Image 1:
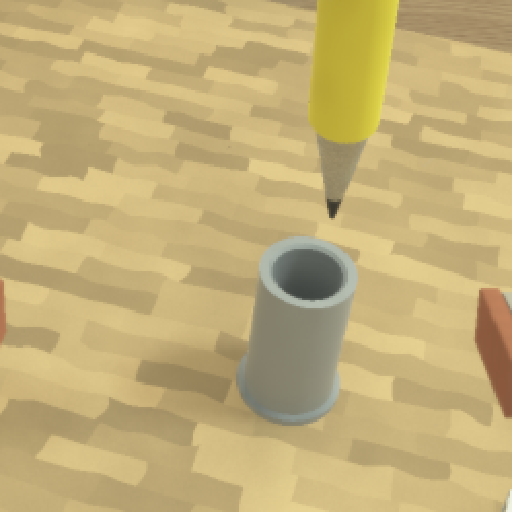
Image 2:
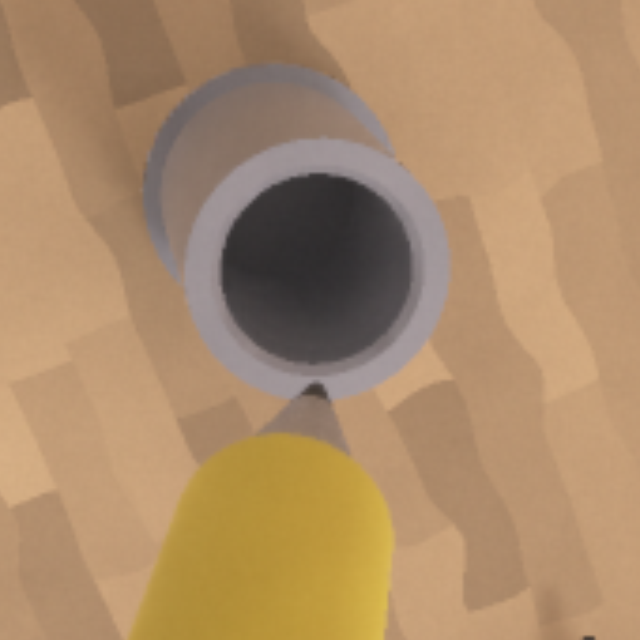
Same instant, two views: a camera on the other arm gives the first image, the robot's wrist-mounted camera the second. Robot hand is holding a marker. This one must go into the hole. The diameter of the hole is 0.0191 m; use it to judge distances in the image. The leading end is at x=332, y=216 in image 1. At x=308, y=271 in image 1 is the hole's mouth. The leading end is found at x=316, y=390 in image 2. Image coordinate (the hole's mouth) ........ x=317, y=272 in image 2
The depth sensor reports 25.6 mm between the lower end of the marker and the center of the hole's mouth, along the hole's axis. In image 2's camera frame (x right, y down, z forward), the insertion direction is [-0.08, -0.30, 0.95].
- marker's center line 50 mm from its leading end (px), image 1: x=348, y=73
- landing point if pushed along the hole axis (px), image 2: x=285, y=324
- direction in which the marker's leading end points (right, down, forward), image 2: [0.11, -0.33, 0.94]
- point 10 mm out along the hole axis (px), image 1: x=313, y=244
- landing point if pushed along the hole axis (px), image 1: x=318, y=287
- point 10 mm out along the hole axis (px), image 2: x=330, y=293
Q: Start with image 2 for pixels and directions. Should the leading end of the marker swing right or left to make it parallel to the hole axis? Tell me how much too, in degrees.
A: left, 11°
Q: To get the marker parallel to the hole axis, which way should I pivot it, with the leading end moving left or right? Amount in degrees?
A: left, 11°
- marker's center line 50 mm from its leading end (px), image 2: x=266, y=609
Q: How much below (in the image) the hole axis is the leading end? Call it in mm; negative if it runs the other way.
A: +5.2
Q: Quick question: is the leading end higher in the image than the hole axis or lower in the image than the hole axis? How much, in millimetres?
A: lower, 5.2 mm
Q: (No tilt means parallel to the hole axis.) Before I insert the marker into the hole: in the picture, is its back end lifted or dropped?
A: Dropped
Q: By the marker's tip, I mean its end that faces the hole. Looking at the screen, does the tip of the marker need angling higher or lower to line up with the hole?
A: Lower
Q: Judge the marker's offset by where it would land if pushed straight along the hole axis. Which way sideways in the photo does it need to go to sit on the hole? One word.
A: right
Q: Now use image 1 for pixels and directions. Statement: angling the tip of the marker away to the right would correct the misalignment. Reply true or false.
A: false
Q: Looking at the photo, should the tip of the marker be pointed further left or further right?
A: It should be pointed further left.
